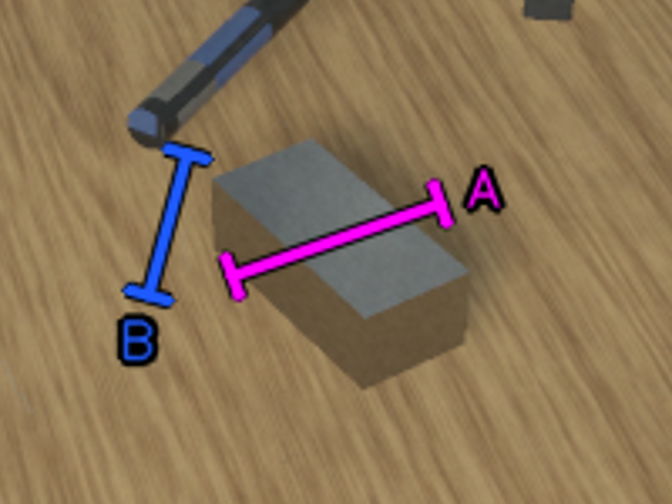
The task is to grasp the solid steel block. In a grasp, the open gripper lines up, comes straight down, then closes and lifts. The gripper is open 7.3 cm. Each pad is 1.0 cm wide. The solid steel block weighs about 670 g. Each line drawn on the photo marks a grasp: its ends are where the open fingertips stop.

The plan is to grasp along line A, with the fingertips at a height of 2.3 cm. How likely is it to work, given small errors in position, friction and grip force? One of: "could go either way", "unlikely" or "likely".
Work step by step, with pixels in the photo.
Open fingertips: [232, 276] and [440, 203]
Way in: clear.
The fingers overlap it by 0.5 cm from their tips.
Width at the pads: 3.8 cm
Once gripped, the pads press on it about 5° from head-on.
Weight: about 670 g
Center of mass: [336, 259], 0.1 cm horizontally from the middle of where it's gripped
The pads can hold that.
Answer: likely
